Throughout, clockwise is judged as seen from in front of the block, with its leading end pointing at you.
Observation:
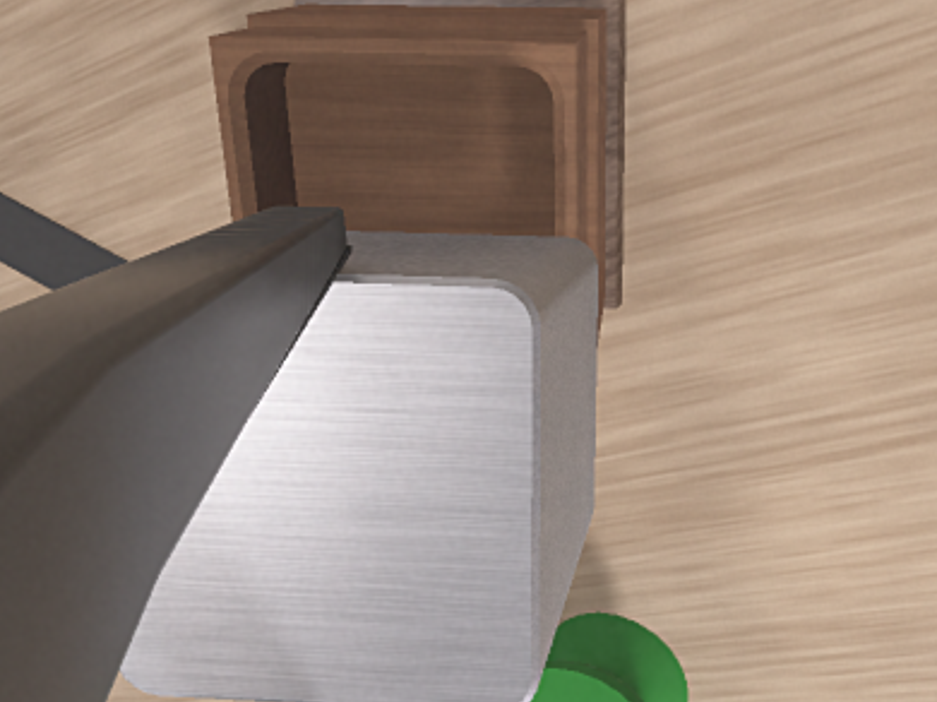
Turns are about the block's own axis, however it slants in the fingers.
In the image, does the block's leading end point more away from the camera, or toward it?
away
